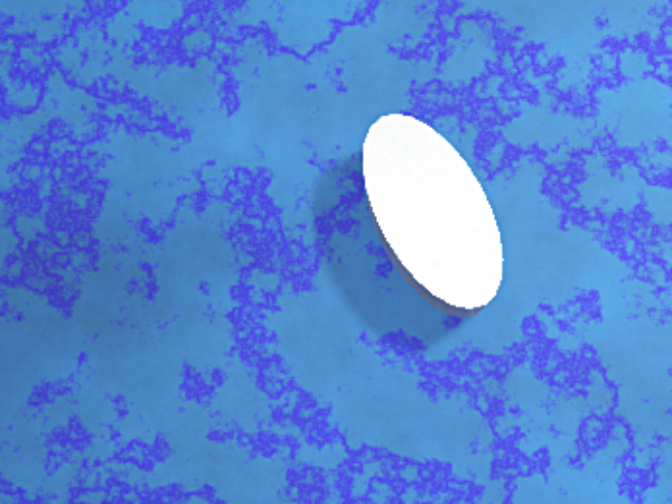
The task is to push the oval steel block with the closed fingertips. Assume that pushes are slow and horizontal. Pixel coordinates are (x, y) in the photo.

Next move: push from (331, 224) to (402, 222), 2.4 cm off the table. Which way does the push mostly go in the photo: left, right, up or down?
right

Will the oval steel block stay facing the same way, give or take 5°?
Yes.
